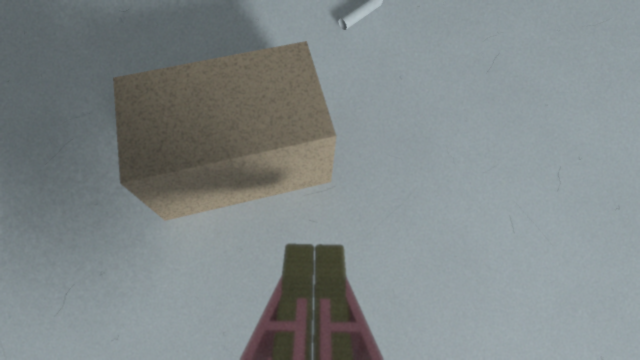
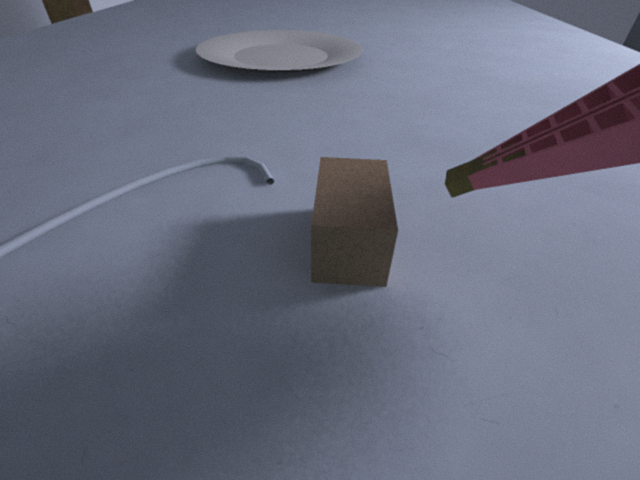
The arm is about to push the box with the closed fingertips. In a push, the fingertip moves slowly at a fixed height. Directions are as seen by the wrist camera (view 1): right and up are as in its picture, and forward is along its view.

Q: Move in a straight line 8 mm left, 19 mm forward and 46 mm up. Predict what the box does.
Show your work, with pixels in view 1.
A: The push goes from [314, 257] to [291, 109].
In view 1, it goes mostly up.
The center of mass is at [232, 134]. Projected to the push's height, it's at [224, 113].
The push's line passes right of the center of mass.
Pushing up, right of the center of mass, turns it counterclockwise.
Answer: It slides, and turns counterclockwise by about 25° (seen from above).

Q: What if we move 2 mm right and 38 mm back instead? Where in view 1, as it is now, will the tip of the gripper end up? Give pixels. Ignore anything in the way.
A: [321, 296]

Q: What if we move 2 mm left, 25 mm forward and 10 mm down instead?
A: [309, 270]

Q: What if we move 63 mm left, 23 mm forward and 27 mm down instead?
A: [134, 320]

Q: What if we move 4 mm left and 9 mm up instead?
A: [301, 226]
